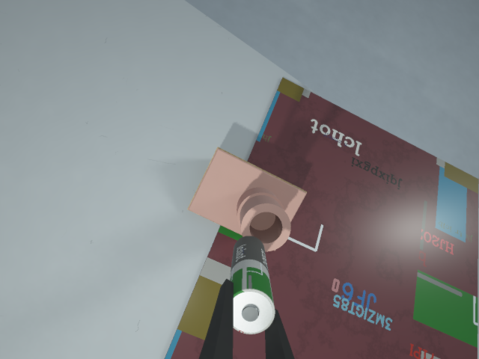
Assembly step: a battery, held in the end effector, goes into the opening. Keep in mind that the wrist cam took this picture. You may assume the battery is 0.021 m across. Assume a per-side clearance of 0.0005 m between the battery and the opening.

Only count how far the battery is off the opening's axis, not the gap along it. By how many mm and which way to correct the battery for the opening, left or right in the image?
14.9 mm right
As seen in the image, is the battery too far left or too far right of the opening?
Too far left
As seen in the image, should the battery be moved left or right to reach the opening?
Right
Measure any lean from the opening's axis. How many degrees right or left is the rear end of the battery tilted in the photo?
3° left.
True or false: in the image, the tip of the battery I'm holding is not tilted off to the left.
True
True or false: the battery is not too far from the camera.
False
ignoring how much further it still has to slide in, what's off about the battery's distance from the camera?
it's too far
